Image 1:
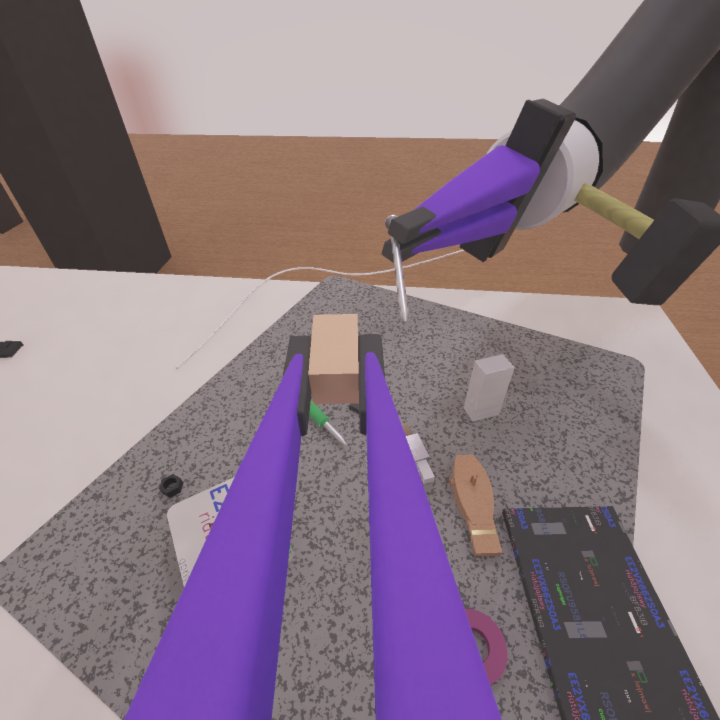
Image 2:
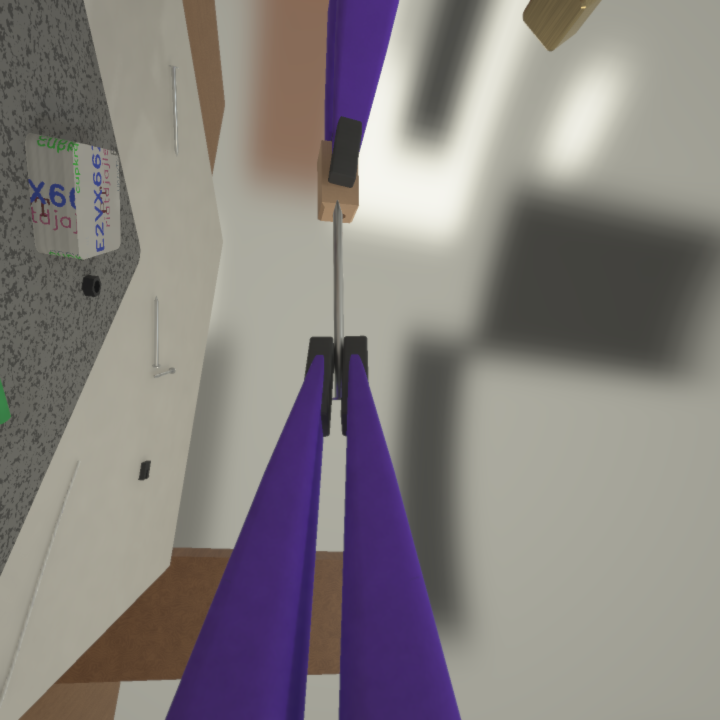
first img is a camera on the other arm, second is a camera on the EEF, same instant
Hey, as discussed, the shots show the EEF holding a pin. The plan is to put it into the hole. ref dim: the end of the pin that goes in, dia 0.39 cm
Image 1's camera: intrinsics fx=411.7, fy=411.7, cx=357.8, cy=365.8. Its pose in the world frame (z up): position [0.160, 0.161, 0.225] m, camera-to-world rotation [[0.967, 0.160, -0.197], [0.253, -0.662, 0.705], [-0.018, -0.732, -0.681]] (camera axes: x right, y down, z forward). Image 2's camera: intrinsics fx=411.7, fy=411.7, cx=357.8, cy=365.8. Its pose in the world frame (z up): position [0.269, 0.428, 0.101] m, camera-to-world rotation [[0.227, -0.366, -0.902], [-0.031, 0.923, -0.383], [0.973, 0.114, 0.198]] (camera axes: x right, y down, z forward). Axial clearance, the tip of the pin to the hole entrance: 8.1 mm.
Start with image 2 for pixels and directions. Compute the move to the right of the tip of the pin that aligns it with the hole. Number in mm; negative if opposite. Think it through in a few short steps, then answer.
Tip at x=337, y=200, hole at x=338, y=216
Gap along the axis ≈ 8.1 mm
Pushed straight in, it lands at x=337, y=181
Its miss has a component of 1.1 px to the left
Scale that way ≈ 2.26 px/mm
Offset = 1.1 / 2.26 = 0.5 mm
So: 0.5
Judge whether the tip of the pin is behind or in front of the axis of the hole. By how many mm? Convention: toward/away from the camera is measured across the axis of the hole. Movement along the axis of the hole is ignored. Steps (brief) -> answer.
Image 2: tip at x=337, y=200, hole at x=338, y=216
Image 1: tip at x=405, y=321, hole at x=335, y=326
Let g be the gap along the axis, d the offset away from image 2's camera, and s the offset to the right in image 2
s ≈ -0.5 mm
In image 2 it looks -6.0 mm out along the axis: 0.9 g + 0.44 d = -6.0
In image 1 it looks 29.8 mm across the axis (right is positive): -1.0 d + 0.09 s = 29.8
Solving: g = 7.9 mm, d = -29.8 mm
So: In front, 29.8 mm
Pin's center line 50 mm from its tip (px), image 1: x=396, y=254
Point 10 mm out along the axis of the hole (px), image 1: x=335, y=310
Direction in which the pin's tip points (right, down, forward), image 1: [0.01, 0.76, -0.65]
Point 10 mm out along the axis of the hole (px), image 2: x=339, y=236
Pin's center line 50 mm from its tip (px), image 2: x=338, y=321
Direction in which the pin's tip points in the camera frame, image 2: [-0.02, -0.99, 0.11]
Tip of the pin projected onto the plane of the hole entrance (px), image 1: x=407, y=335
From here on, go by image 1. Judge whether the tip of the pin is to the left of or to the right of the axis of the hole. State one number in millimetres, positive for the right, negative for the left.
29.2
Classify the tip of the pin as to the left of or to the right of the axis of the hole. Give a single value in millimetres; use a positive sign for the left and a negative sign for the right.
-29.2
